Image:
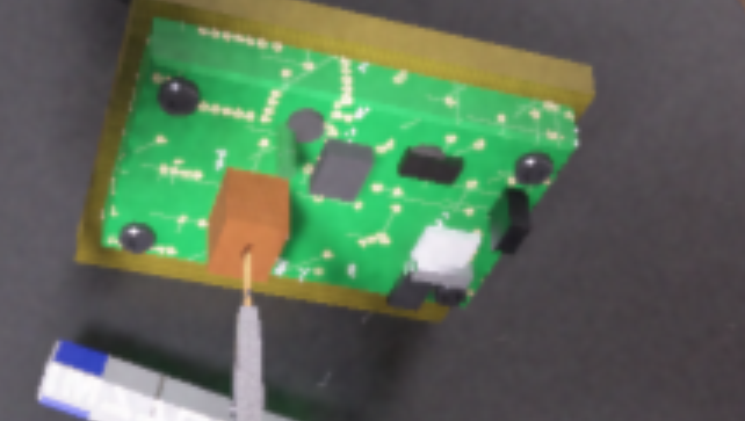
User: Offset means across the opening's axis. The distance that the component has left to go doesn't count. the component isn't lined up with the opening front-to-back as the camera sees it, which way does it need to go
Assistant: back, away from the camera
